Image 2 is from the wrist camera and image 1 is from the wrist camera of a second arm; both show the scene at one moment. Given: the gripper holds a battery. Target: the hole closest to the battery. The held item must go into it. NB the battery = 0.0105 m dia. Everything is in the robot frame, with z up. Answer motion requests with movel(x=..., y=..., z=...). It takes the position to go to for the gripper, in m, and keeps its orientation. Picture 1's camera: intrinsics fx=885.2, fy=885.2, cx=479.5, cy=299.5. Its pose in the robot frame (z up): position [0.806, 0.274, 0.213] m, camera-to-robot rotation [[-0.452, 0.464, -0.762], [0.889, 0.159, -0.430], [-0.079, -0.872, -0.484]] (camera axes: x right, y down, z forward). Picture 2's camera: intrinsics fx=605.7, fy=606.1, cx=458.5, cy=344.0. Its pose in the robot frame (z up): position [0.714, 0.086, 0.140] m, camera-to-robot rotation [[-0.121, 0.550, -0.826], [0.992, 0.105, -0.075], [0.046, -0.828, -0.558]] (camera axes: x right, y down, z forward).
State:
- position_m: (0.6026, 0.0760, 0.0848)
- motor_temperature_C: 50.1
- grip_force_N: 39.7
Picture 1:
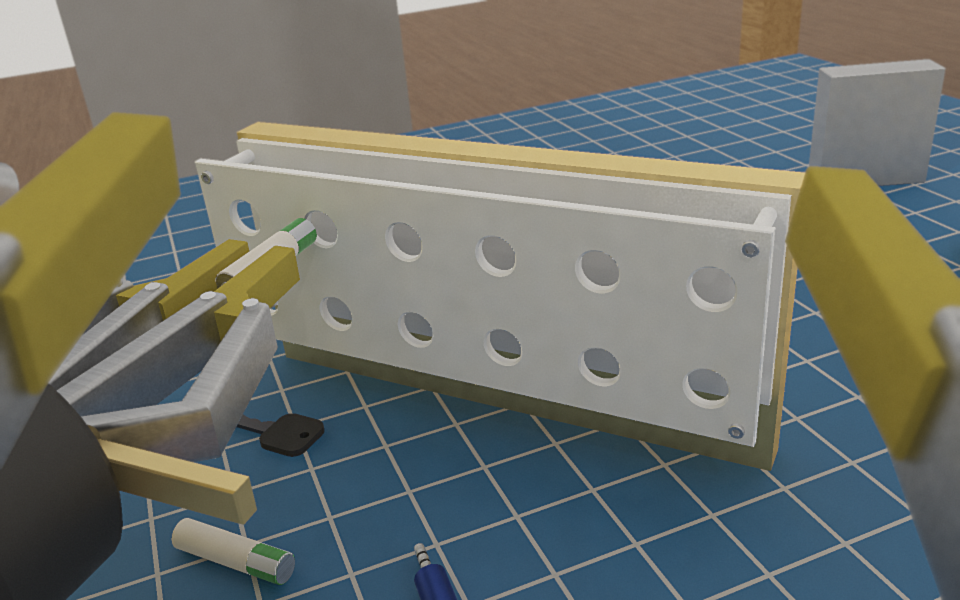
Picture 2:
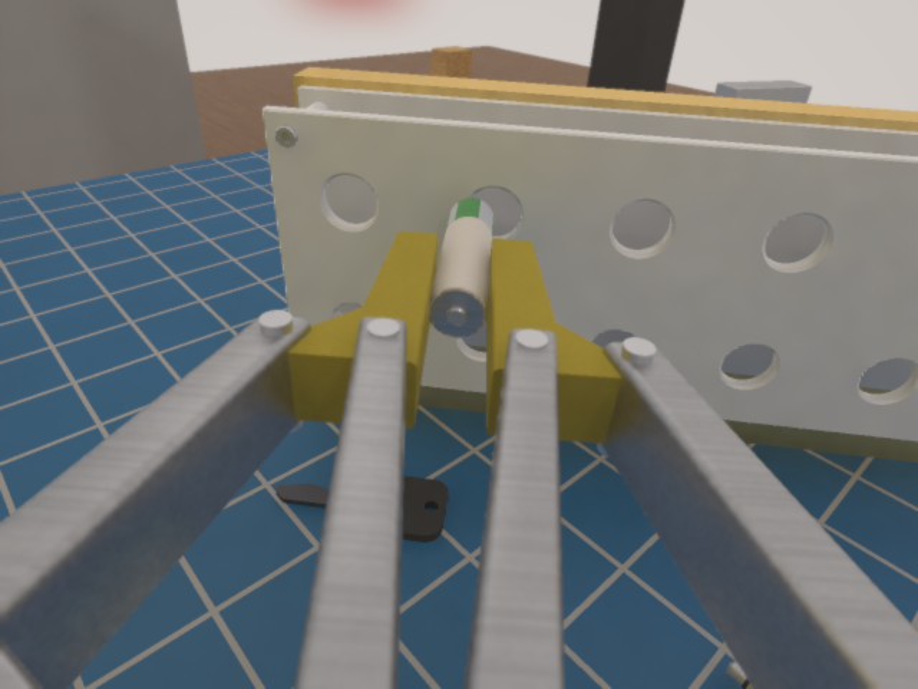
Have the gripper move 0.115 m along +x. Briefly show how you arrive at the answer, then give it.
Now at (0.6026, 0.0760, 0.0848)
Move by (0.1150, 0.0000, 0.0000)
x: 0.6026 + 0.1150 = 0.7176
y: 0.0760 + 0.0000 = 0.0760
z: 0.0848 + 0.0000 = 0.0848
Answer: movel(x=0.7176, y=0.0760, z=0.0848)
